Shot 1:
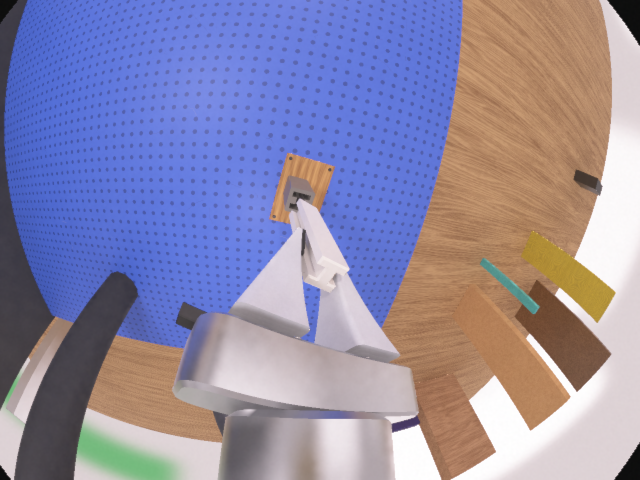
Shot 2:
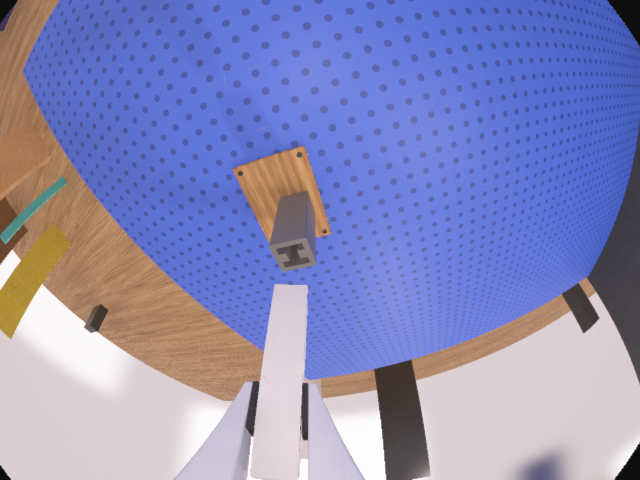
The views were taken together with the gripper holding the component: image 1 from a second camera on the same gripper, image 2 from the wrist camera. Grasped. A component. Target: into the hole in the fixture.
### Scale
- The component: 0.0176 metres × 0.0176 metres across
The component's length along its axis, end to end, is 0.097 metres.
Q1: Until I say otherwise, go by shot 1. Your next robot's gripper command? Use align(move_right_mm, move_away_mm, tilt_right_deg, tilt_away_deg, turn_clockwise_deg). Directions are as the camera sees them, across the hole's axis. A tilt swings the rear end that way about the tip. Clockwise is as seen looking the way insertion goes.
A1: align(0.1, 1.1, -1, -1, -16)

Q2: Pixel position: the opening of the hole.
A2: [299, 201]

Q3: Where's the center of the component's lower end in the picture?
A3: [302, 211]

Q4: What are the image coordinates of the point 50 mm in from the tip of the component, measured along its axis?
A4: [312, 236]

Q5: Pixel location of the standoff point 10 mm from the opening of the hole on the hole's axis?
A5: [300, 205]

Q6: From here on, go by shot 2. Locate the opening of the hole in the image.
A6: [293, 255]

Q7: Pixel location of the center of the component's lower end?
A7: [292, 293]

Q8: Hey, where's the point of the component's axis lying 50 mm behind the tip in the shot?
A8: [284, 378]

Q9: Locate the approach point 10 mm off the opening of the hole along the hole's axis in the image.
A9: [292, 266]

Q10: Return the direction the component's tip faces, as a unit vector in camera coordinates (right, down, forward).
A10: [0.03, -0.66, 0.75]

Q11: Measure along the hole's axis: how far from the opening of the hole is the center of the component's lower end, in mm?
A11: 30.0 mm

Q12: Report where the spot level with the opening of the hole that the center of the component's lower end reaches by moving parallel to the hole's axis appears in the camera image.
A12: [294, 256]

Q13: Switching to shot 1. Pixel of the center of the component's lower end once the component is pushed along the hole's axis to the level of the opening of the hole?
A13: [299, 200]

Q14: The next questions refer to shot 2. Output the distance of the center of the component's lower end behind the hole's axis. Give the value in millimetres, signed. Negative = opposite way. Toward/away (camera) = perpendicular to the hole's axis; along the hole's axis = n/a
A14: 0.6
